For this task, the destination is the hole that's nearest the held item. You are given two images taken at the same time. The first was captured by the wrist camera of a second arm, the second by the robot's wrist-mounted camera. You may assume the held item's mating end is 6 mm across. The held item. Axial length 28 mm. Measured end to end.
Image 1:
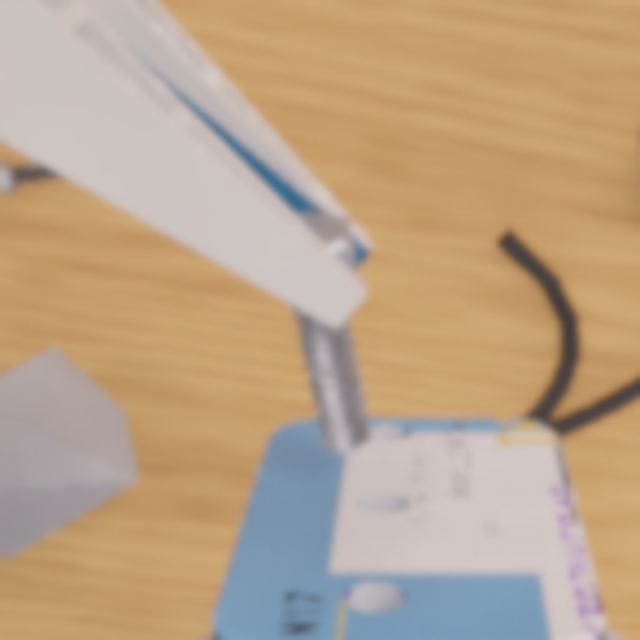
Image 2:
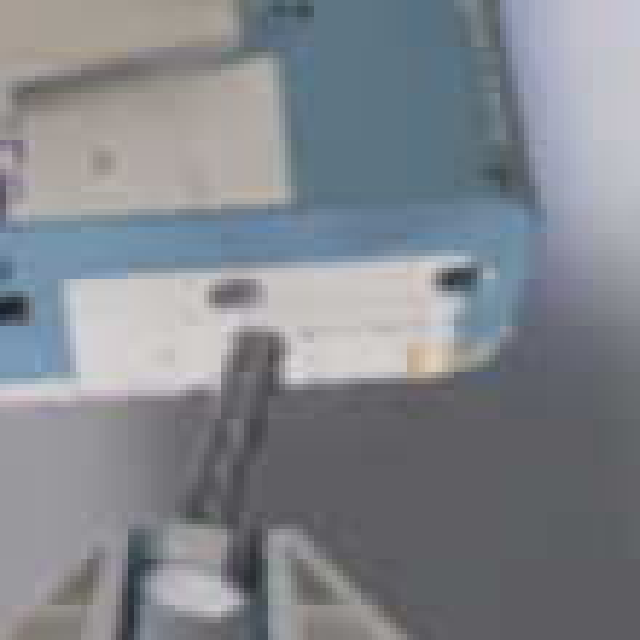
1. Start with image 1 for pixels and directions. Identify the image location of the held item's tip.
(347, 437)
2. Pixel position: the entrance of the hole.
(382, 503)
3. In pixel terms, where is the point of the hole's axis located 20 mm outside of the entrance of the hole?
(380, 341)
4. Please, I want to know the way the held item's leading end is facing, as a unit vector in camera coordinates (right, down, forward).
[0.13, 0.77, 0.63]
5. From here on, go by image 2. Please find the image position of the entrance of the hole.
(237, 294)
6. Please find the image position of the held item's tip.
(259, 343)
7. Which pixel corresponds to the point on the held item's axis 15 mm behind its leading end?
(223, 471)
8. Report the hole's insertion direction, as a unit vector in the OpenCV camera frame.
[-0.07, -0.87, 0.49]
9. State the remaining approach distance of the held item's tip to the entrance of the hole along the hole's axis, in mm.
7.8 mm
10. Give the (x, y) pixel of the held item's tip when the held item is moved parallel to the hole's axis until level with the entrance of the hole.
(252, 274)
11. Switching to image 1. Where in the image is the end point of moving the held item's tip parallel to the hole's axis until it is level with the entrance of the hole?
(349, 498)
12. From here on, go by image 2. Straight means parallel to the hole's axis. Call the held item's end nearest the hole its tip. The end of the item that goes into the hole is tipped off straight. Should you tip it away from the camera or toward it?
toward
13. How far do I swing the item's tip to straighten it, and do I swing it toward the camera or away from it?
8.9°, toward the camera
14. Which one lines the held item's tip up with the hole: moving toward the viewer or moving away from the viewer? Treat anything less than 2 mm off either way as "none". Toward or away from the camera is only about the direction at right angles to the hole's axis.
Away
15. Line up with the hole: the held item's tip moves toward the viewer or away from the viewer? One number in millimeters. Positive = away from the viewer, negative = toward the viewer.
+3.9
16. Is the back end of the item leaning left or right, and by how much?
Left, 17.4°
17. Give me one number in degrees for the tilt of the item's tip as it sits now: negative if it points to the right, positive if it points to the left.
-17.4°
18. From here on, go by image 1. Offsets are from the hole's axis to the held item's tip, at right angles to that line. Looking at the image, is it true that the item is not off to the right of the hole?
Yes
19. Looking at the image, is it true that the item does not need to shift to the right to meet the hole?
No
